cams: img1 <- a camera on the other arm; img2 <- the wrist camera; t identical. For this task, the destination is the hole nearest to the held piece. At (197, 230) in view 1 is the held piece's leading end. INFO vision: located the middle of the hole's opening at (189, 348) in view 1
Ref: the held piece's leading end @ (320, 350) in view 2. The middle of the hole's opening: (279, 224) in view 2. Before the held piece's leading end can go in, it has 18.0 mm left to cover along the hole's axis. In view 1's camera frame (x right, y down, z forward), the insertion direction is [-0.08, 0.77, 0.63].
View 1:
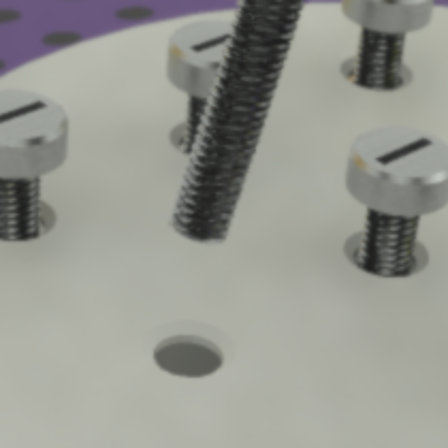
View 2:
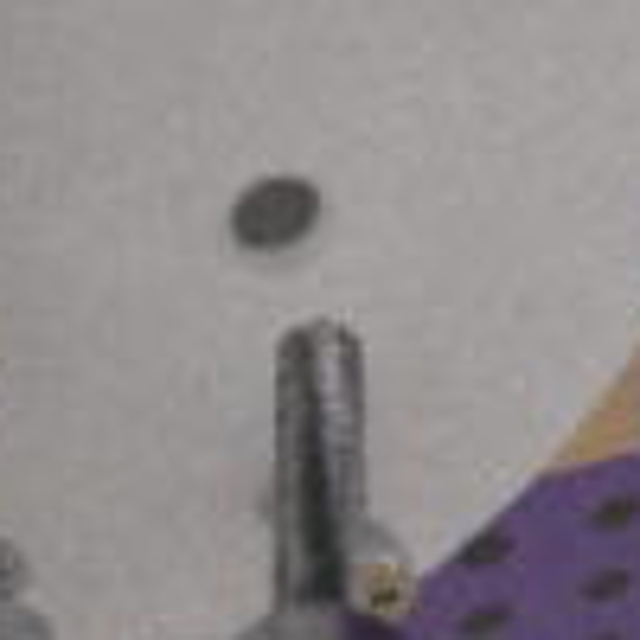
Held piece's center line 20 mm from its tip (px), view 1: (243, 87)
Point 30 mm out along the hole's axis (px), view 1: (207, 155)
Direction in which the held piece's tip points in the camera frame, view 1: [-0.28, 0.83, 0.49]
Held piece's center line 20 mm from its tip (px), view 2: (320, 505)
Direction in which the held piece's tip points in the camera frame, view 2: [0.00, -0.60, 0.80]
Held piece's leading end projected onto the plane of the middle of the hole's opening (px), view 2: (273, 236)
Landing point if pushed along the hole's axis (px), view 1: (187, 341)
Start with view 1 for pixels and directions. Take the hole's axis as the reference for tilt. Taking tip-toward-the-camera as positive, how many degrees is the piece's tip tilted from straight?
9 degrees
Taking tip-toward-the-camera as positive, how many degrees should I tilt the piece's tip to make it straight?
-9 degrees
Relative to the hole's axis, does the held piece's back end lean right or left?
Right
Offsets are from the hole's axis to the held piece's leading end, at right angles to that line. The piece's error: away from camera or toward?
Away from the camera.
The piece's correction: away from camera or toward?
Toward the camera.
